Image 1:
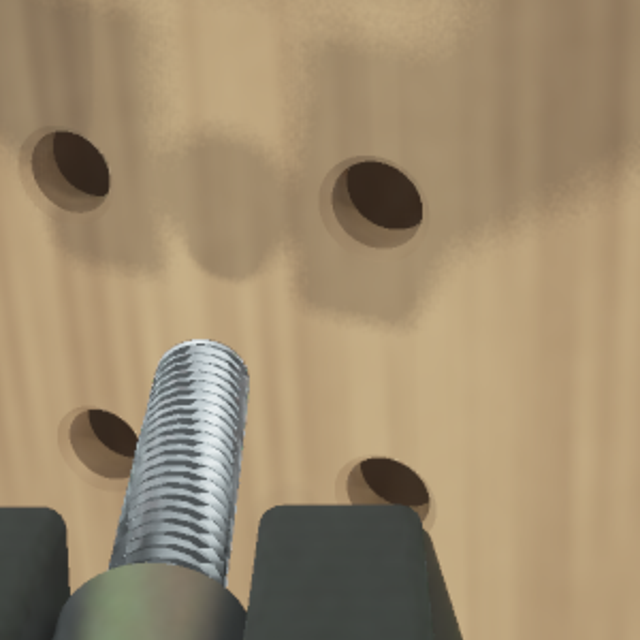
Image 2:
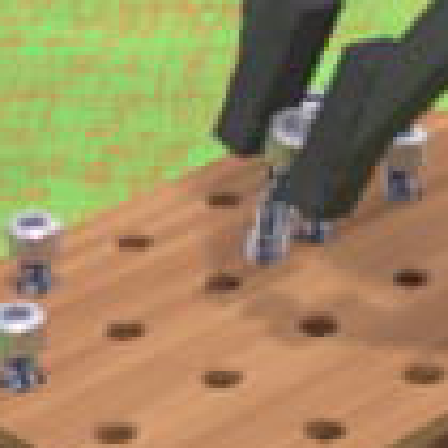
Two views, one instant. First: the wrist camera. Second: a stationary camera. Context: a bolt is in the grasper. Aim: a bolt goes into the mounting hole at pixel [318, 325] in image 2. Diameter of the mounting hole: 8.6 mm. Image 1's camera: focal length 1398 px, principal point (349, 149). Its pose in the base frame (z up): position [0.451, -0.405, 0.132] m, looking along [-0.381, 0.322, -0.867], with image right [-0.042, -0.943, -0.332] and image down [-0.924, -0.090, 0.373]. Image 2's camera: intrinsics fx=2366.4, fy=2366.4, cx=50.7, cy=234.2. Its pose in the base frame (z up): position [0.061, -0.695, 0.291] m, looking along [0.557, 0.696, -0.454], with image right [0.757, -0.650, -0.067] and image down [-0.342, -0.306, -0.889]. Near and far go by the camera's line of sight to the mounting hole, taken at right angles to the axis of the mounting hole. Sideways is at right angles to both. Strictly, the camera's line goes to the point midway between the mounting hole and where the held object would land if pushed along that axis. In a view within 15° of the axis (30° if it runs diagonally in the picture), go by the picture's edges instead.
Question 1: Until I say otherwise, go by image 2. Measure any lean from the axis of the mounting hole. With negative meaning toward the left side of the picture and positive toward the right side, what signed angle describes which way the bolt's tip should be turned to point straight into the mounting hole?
+13°

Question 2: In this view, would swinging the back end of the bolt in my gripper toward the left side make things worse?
No

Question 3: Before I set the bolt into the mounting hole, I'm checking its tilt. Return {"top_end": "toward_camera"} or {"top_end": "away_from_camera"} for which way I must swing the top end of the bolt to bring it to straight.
{"top_end": "away_from_camera"}

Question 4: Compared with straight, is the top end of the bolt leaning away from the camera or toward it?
Toward

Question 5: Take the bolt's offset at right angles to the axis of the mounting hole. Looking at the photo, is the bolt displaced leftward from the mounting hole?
Yes

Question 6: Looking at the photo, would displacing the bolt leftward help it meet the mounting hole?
No

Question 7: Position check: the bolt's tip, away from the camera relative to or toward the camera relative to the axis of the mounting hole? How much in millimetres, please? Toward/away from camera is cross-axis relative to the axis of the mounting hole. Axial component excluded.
Away, 0.6 mm
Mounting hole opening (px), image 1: (373, 209)
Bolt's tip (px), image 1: (202, 377)
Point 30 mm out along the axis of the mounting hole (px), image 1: (237, 385)
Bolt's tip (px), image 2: (263, 254)
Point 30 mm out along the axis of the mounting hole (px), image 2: (316, 206)
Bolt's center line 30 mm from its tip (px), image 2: (291, 153)
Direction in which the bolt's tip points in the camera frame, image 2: [-0.14, 0.73, 0.67]
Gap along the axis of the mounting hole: 18.0 mm
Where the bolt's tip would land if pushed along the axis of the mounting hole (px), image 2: (265, 324)
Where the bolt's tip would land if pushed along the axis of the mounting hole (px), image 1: (284, 278)

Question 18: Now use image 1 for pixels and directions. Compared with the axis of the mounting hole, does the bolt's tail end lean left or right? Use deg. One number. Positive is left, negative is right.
-16

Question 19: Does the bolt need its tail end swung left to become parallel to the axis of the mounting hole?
Yes
